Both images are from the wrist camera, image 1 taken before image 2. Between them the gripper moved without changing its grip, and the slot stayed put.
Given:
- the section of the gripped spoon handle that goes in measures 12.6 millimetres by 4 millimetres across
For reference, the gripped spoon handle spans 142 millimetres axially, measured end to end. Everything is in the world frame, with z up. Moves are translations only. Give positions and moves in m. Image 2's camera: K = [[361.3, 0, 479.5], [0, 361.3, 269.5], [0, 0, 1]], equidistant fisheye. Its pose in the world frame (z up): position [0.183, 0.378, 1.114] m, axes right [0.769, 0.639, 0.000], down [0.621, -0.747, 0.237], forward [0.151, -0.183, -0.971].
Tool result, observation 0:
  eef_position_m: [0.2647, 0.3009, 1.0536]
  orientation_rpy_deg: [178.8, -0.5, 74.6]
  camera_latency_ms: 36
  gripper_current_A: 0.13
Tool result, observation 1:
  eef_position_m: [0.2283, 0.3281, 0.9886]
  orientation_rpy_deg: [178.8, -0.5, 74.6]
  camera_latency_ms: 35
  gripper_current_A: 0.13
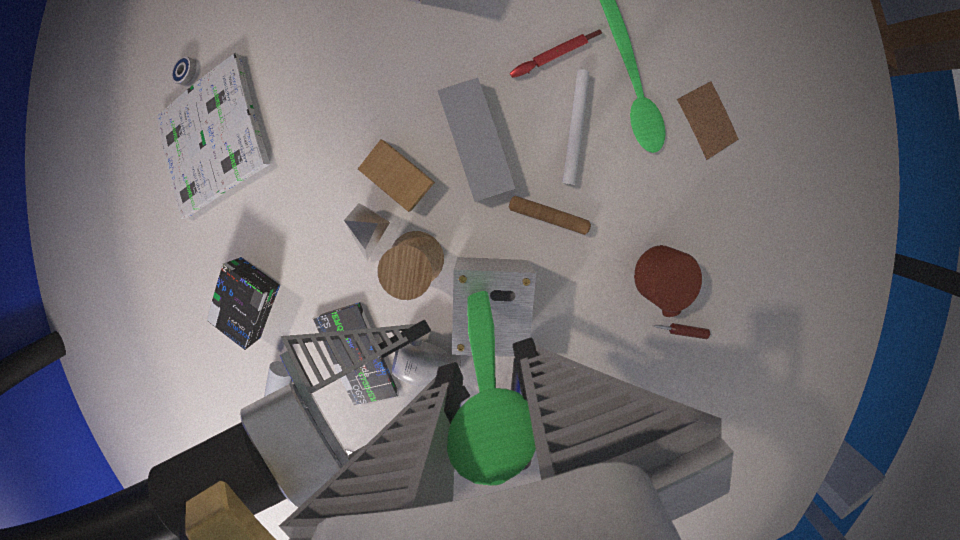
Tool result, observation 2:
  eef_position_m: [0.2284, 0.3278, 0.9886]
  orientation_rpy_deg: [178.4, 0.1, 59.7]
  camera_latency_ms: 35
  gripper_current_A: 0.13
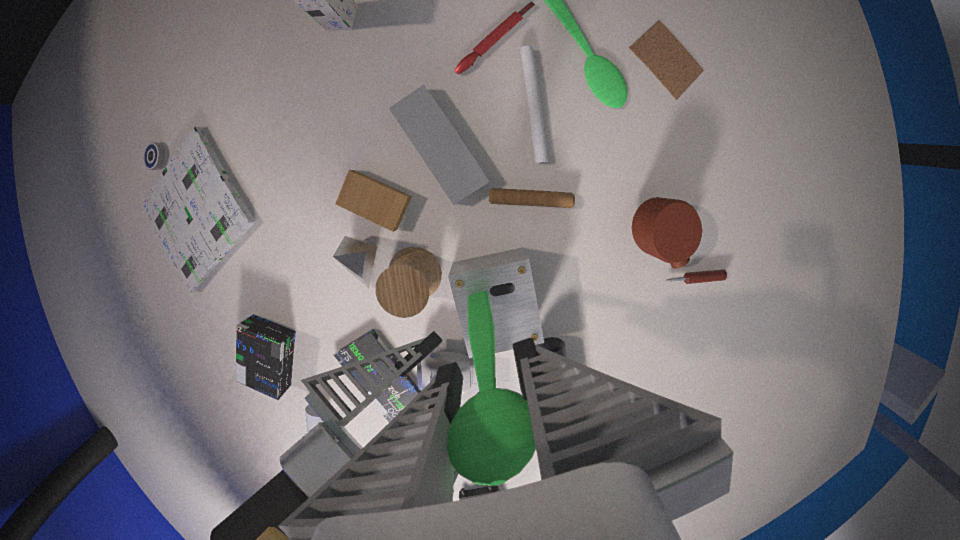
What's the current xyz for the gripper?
[0.2284, 0.3278, 0.9886]
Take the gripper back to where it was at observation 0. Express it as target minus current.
[0.0363, -0.0269, 0.0650]
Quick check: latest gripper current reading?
0.13 A
